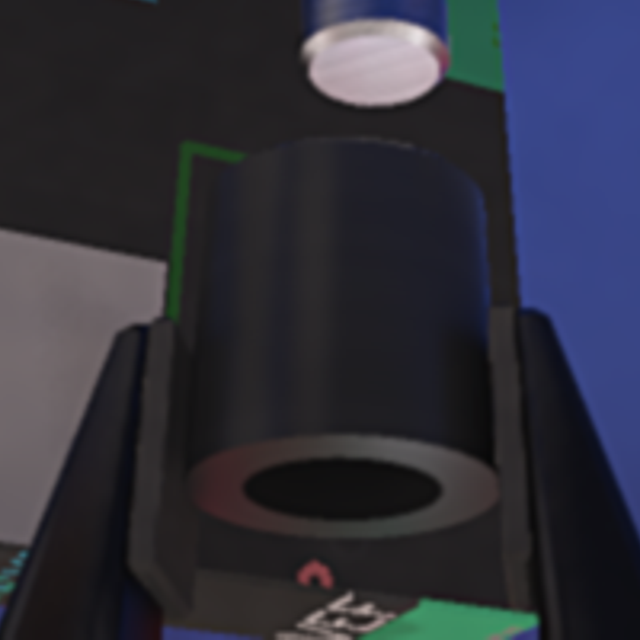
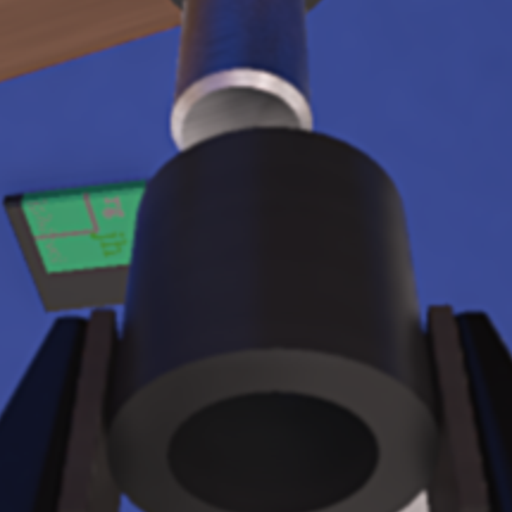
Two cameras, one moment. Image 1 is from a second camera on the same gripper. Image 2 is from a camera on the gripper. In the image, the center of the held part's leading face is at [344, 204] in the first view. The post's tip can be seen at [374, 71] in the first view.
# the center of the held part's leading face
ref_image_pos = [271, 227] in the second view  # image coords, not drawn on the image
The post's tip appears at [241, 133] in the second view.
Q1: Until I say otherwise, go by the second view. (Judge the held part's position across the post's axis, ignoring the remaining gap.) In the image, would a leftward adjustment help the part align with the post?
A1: Yes
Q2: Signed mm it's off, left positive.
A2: -2.4 mm
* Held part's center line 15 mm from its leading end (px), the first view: [343, 409]
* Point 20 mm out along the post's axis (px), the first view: [377, 316]
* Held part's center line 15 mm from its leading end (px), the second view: [272, 388]
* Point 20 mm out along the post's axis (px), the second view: [237, 314]
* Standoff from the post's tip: 11.3 mm
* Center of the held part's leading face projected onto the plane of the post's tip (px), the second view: [270, 133]
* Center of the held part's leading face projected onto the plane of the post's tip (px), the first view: [344, 73]
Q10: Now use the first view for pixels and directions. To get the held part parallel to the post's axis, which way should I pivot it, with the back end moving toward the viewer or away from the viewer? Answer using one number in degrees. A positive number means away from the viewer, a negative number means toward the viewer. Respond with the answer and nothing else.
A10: 0
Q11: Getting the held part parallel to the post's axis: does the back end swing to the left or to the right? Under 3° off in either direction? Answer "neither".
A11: neither
